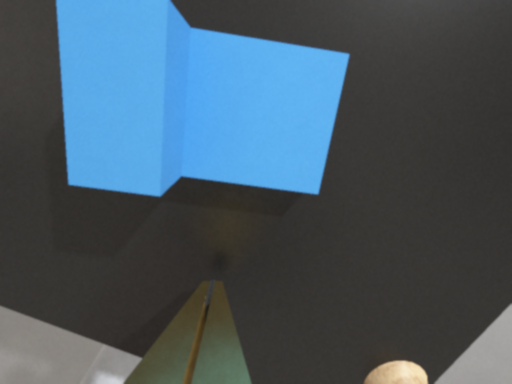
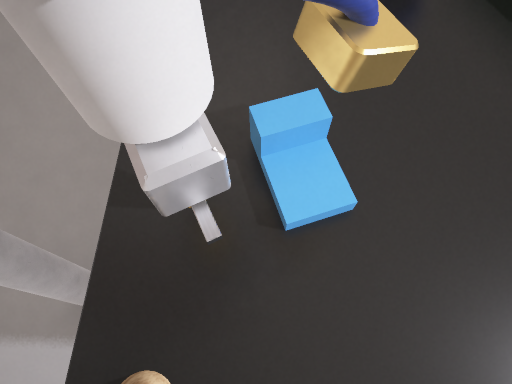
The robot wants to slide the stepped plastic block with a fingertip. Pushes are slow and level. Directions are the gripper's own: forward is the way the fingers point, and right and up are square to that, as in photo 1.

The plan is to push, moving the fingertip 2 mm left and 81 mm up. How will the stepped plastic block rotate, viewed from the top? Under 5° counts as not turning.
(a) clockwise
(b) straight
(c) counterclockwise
b

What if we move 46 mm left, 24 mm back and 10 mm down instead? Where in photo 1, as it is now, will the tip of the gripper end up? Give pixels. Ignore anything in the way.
(106, 344)

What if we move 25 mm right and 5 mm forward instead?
(260, 285)
